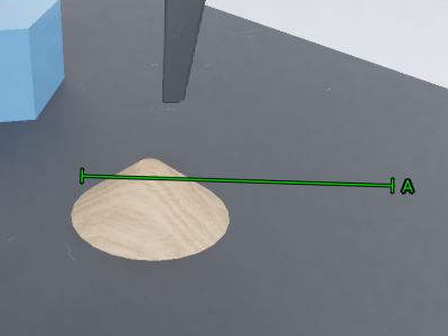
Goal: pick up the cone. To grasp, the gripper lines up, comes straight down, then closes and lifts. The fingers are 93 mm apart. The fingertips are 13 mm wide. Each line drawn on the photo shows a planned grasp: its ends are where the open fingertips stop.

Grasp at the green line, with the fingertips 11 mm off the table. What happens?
It slips out of the fingers as they lift.
